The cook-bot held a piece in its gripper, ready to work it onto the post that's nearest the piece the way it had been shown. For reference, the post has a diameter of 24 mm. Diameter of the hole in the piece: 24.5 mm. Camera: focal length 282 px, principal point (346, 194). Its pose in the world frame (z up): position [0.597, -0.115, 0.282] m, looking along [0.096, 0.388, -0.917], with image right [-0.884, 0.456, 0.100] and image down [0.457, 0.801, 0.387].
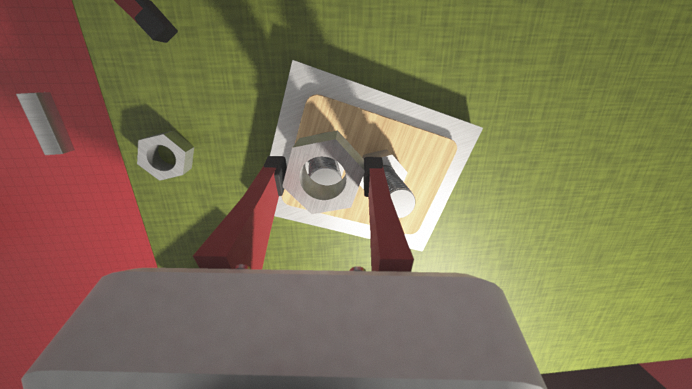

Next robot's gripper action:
Swing the piece's tail end 7 degrees right, pivoting on its leading end. Shift the piece 1.8 mm left and 17.5 mm away from the camera. Then guide it straight on.
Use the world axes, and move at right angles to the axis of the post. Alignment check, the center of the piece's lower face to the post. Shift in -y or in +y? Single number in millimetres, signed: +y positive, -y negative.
15.4
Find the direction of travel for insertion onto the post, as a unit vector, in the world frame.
[0.00, 0.00, -1.00]
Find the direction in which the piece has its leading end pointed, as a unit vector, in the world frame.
[-0.13, 0.02, -0.99]
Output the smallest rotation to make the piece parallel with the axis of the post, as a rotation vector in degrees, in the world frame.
[-1, -7, 0]
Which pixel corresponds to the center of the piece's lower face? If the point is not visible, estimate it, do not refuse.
(326, 166)
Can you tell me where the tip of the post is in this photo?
(325, 183)
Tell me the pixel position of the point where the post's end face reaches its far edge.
(326, 198)
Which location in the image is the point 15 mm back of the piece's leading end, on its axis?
(323, 175)
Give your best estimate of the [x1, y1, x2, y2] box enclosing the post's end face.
[309, 168, 341, 198]
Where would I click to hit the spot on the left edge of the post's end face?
(309, 185)
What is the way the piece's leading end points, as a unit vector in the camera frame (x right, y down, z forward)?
[0.02, -0.42, 0.91]
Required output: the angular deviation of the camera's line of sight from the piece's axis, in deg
20 degrees
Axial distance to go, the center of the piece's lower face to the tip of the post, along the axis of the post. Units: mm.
17.0 mm
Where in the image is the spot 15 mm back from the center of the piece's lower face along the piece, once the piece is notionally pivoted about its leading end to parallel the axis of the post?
(327, 174)
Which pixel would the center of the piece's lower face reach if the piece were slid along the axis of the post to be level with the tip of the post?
(325, 158)
